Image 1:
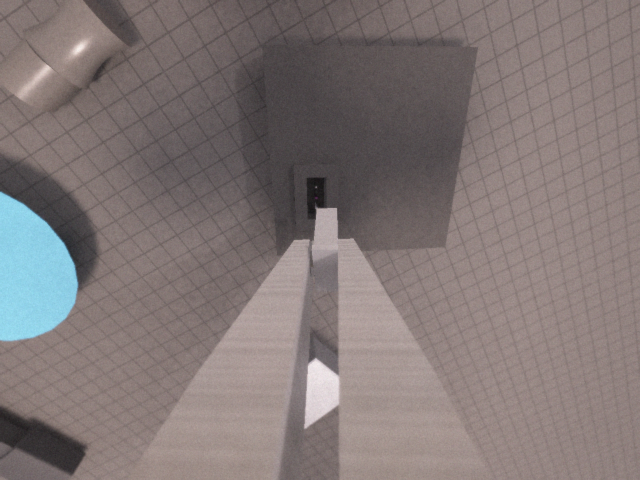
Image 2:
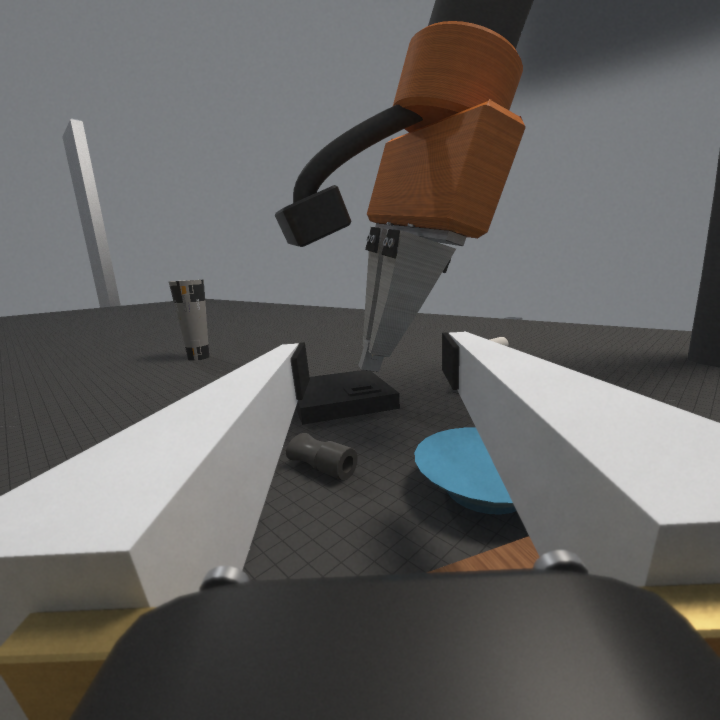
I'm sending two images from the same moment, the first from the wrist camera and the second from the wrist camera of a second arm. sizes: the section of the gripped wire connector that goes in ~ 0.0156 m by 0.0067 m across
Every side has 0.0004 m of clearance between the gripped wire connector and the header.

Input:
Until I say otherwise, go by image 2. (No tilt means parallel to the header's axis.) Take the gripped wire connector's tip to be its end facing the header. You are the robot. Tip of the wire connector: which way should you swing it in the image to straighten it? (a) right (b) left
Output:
a

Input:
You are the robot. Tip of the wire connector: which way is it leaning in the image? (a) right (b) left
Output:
b

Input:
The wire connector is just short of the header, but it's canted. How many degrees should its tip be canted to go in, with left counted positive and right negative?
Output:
-18.4°

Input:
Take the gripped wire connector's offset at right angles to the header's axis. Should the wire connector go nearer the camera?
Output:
Yes

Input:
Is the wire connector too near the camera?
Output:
No

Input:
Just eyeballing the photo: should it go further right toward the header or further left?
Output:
It should go further left.
